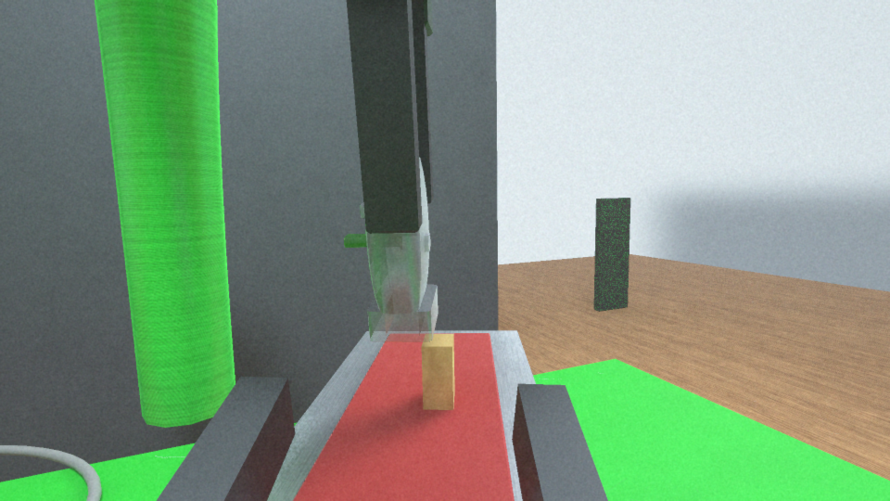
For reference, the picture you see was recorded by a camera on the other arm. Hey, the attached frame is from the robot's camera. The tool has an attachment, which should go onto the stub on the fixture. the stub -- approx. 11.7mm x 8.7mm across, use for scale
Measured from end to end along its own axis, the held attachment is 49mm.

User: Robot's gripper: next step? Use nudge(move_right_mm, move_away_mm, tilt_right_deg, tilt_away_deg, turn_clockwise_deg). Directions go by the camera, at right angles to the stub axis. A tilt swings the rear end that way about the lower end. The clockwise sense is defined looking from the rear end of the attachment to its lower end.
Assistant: nudge(9.4, -2.6, 1, 9, -1)
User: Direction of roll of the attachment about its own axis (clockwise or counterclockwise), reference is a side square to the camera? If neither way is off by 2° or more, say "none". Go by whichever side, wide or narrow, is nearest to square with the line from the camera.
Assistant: Clockwise
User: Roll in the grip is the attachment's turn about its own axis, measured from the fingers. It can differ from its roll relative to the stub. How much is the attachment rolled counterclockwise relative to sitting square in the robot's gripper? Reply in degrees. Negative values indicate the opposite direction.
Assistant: -1
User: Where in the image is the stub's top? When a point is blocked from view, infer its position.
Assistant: x=438, y=340
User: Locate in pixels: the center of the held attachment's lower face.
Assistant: x=406, y=326
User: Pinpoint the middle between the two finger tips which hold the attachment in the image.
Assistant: x=405, y=214
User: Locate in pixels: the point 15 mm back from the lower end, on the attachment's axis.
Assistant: x=403, y=278
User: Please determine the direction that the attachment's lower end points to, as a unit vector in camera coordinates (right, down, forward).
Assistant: [0.03, 0.96, 0.28]
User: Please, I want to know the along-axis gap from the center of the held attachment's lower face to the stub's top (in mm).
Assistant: 3.8
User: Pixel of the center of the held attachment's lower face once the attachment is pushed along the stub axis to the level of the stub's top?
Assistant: x=406, y=338
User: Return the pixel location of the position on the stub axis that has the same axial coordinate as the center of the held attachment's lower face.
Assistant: x=437, y=327
